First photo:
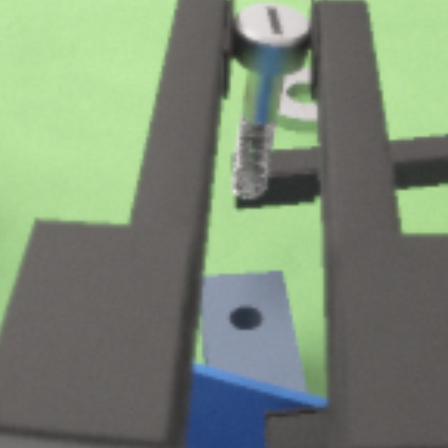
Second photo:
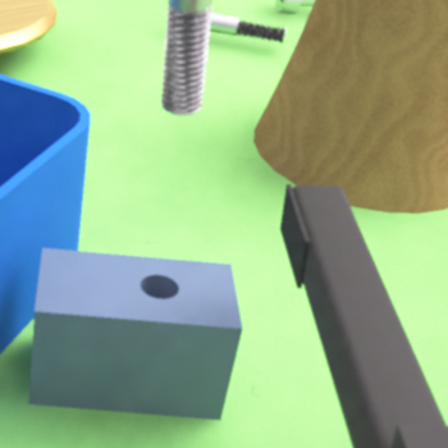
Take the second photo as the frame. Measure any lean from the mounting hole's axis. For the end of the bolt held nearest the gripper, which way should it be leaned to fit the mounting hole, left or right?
right
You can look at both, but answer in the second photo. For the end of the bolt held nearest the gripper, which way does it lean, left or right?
left
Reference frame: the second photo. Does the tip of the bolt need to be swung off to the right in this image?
No.
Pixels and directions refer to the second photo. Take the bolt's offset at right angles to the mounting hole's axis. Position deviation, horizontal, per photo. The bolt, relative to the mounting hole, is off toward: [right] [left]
Left
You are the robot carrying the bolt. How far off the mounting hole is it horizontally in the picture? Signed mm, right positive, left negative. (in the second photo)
-1.5 mm
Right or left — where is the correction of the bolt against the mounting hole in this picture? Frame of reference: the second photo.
Right
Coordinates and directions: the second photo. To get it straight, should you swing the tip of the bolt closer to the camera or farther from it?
closer
